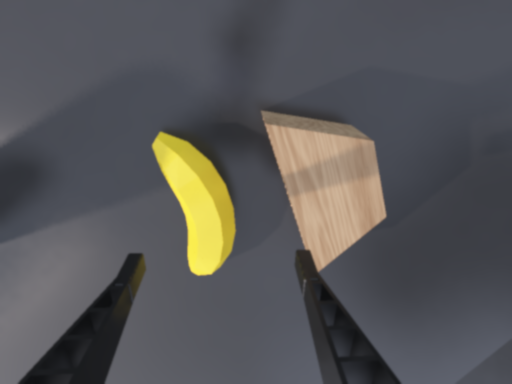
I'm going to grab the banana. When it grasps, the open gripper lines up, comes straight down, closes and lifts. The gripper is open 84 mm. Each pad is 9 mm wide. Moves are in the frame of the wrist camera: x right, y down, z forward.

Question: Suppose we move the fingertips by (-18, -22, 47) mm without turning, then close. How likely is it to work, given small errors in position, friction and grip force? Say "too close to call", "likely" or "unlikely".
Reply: too close to call
